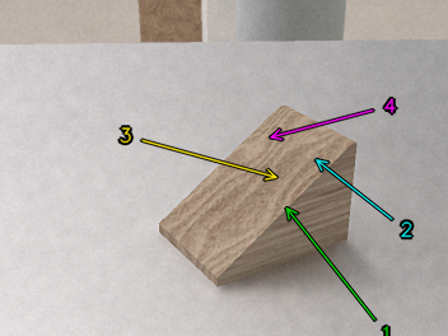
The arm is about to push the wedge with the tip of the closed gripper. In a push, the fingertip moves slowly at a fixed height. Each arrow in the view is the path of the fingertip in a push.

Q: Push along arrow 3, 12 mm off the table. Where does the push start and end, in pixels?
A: From [142, 140] to [276, 177]

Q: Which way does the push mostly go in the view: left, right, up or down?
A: right

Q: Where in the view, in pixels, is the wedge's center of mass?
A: [270, 198]

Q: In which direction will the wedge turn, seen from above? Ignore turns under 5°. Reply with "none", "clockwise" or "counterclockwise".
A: clockwise
